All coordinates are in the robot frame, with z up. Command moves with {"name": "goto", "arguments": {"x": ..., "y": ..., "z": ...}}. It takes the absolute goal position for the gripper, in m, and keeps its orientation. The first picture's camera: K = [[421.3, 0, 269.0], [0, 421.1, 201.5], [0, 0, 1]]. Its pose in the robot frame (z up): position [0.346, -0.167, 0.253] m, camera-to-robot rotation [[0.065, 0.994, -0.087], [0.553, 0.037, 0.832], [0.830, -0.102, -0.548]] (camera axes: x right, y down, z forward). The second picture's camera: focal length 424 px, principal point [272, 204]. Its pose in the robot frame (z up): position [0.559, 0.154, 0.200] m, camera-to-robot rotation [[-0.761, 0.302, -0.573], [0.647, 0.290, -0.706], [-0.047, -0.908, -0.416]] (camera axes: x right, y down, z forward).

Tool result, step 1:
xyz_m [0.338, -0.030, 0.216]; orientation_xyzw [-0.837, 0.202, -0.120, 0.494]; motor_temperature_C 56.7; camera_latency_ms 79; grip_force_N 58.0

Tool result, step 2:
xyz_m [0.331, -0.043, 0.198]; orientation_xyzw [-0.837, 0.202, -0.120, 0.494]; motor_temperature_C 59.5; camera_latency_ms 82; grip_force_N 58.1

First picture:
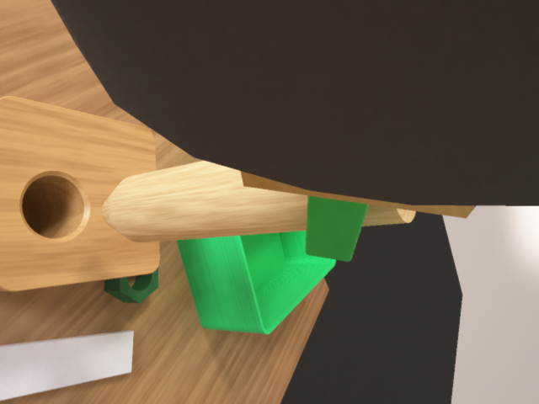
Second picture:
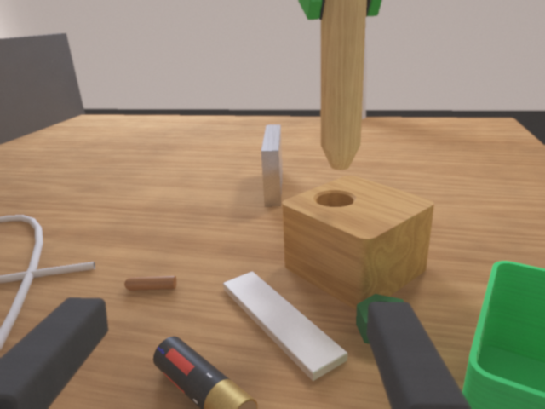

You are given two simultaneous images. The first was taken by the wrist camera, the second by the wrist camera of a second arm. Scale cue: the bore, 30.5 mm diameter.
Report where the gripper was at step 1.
[0.338, -0.030, 0.216]
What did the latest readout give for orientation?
[-0.837, 0.202, -0.120, 0.494]
